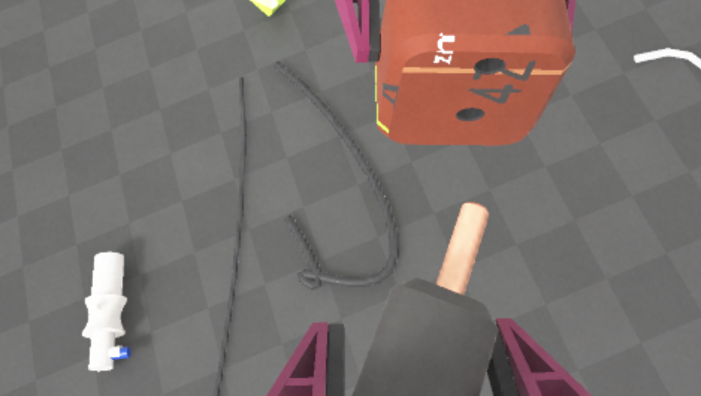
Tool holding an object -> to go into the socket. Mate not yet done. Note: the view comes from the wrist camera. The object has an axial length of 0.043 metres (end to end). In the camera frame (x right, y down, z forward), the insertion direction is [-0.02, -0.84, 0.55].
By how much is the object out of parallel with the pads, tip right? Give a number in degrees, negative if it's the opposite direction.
23
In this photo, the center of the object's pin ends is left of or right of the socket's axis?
left
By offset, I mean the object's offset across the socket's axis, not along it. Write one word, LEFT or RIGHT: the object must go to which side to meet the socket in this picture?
RIGHT
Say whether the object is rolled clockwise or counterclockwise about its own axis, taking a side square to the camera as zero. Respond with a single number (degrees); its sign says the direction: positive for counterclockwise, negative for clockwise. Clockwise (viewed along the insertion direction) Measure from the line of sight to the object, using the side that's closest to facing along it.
0
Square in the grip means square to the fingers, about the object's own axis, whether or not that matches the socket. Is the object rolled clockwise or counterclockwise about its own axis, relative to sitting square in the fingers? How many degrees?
0 degrees
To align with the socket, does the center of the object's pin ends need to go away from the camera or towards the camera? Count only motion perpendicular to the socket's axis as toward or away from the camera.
away
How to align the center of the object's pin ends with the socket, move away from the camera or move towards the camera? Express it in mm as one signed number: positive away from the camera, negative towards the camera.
6
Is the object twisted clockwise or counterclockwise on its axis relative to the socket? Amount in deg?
counterclockwise, 4 degrees
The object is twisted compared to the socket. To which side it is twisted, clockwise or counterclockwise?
Counterclockwise
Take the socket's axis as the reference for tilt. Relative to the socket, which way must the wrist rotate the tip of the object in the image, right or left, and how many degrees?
Left, 22 degrees
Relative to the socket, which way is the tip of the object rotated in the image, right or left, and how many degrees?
Right, 22 degrees
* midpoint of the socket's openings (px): (479, 91)
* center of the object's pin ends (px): (469, 226)
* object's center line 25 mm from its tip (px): (421, 375)
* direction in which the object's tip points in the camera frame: [0.36, -0.79, 0.49]
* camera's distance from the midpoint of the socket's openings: 15.6 cm
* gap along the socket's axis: 29 mm
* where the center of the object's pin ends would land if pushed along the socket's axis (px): (454, 78)
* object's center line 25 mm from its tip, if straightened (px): (486, 387)
